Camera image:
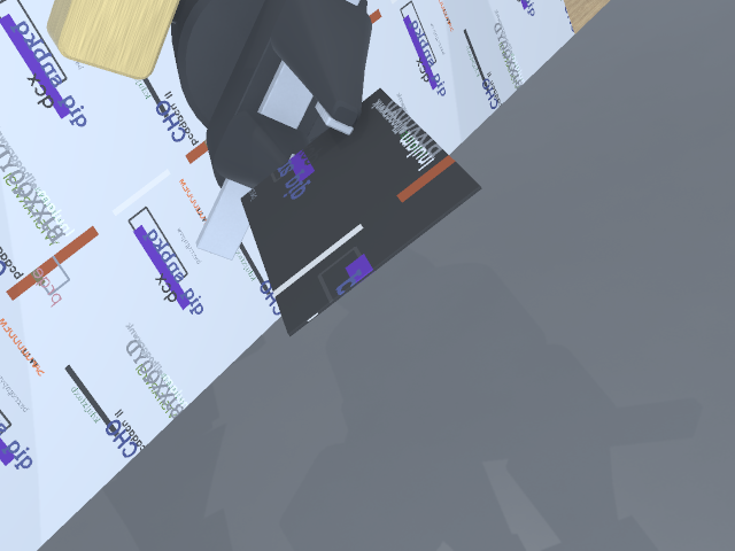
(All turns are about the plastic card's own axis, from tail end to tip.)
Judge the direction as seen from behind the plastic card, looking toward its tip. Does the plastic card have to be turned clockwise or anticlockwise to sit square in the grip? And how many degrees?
27° clockwise
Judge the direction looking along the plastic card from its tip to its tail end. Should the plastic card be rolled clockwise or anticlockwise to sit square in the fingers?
anticlockwise
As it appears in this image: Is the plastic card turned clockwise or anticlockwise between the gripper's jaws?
clockwise
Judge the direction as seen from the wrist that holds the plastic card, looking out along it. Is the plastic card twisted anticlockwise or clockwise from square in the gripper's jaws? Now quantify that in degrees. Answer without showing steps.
27° anticlockwise
